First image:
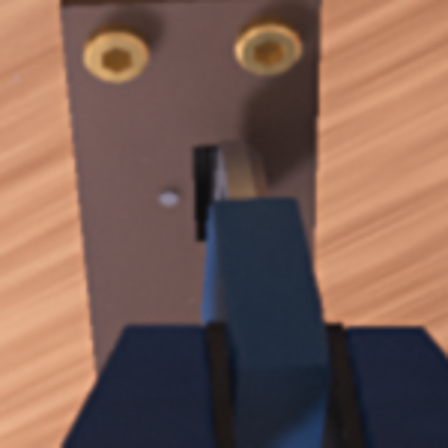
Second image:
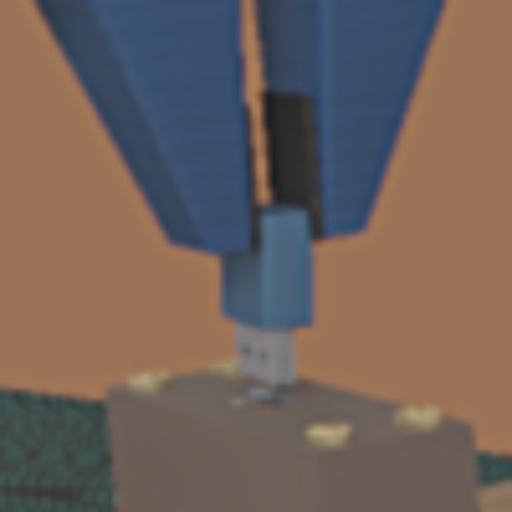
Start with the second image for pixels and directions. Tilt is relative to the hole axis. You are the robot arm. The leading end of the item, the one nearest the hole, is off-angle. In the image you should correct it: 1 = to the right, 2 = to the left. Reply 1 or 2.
1
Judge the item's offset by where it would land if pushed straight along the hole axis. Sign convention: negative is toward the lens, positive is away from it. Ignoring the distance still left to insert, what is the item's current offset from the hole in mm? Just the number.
3.8
